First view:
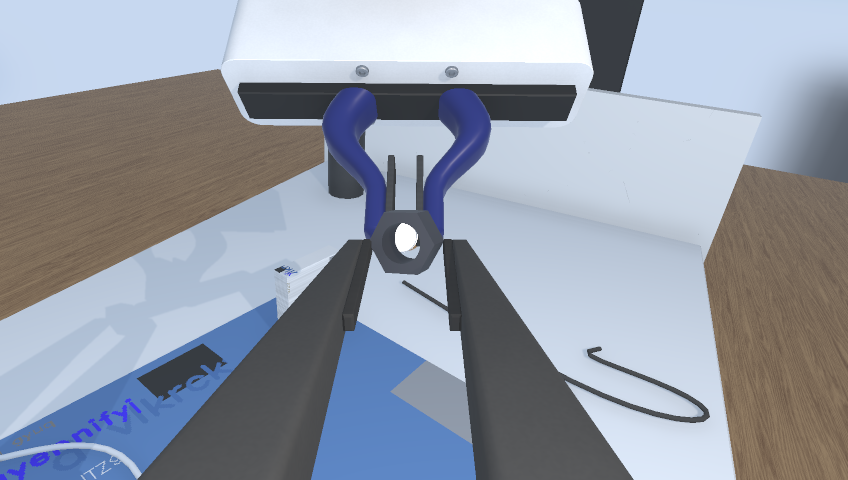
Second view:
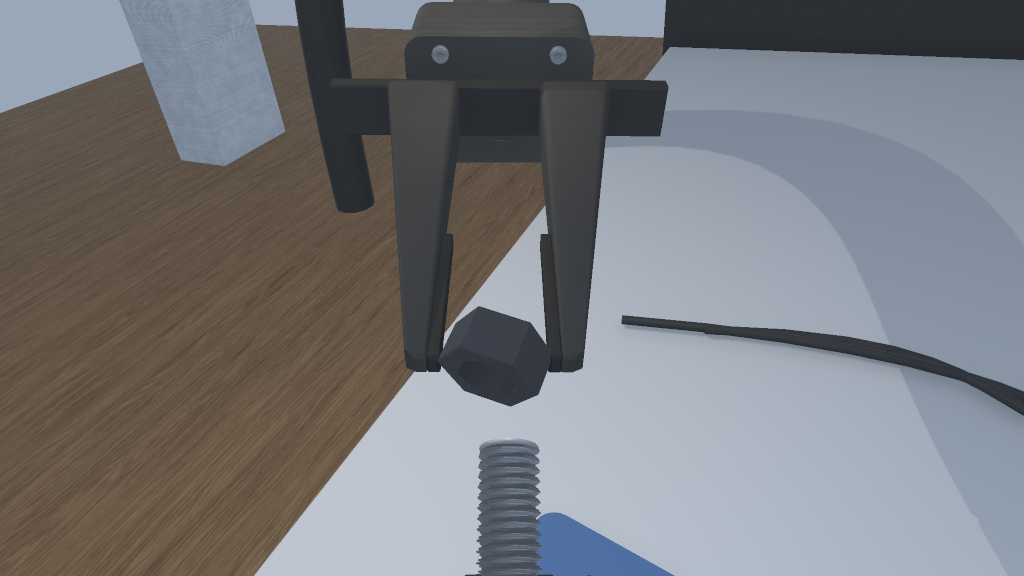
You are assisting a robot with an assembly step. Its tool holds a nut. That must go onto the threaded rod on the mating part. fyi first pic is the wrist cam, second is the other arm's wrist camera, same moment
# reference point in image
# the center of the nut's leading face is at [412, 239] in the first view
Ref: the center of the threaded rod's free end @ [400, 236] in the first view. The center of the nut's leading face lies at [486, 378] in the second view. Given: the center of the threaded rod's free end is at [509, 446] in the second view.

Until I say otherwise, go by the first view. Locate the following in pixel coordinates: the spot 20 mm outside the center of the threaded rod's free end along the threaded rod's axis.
[397, 238]
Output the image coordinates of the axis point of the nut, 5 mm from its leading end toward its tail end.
[405, 241]
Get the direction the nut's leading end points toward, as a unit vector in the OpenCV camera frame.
[0.34, -0.13, 0.93]
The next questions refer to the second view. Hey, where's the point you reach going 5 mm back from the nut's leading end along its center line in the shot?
[496, 354]
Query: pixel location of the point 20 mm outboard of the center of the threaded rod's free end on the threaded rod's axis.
[509, 334]
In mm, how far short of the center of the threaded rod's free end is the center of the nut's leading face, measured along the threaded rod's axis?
11.7 mm
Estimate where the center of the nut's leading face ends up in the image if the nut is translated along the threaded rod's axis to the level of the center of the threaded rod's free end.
[485, 446]
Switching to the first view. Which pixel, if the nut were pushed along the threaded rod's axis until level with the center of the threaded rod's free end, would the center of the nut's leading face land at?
[413, 237]
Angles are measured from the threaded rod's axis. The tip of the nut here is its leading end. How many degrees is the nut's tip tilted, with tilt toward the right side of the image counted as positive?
20°
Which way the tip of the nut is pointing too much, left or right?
It points too much to the right.
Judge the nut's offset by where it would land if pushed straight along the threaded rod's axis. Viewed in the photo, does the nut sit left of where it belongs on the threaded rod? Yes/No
No
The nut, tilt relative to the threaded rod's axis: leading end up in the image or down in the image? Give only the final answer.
up
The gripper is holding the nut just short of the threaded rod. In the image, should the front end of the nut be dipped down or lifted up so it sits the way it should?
down
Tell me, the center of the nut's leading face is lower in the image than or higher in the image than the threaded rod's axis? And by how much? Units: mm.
lower, 0.4 mm
